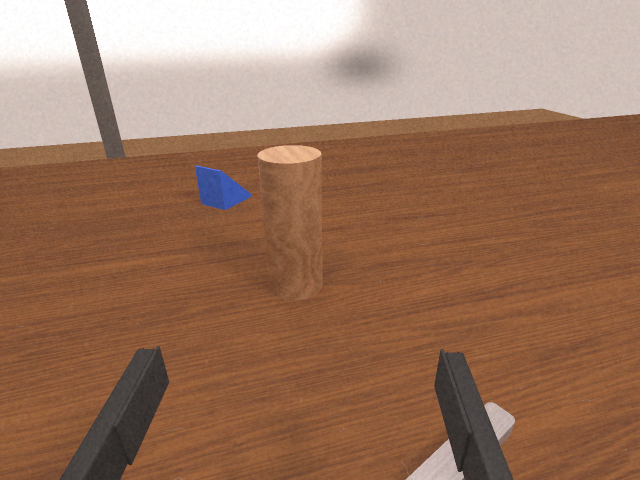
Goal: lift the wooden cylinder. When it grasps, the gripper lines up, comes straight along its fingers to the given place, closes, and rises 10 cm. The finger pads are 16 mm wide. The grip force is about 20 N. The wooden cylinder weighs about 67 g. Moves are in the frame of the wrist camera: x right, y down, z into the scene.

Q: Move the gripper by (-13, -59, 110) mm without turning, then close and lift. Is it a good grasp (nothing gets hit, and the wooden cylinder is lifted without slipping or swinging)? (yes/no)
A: no

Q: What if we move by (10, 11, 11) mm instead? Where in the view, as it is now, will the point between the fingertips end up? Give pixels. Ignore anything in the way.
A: (329, 386)

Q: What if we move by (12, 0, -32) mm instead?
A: (342, 409)
